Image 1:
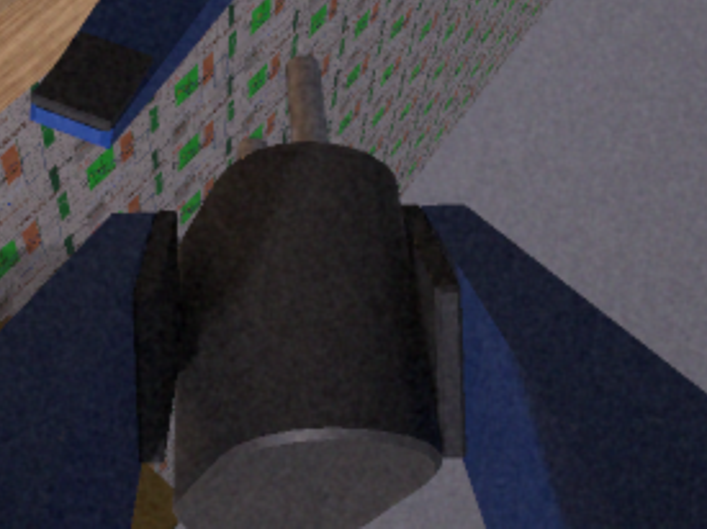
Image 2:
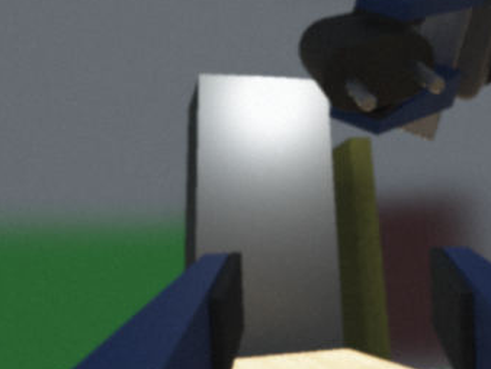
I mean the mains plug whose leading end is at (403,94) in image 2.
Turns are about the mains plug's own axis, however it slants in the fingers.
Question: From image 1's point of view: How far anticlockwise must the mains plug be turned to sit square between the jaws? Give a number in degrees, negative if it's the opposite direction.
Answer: 21
